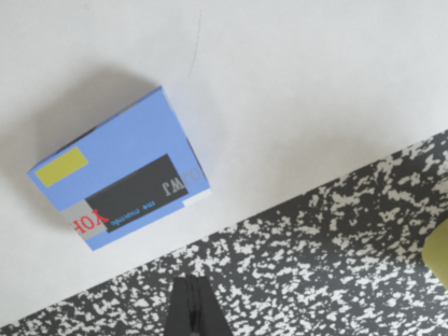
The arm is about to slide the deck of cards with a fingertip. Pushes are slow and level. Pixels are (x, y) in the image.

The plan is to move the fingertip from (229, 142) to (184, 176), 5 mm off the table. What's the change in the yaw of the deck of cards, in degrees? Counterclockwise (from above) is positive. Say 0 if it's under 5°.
-13
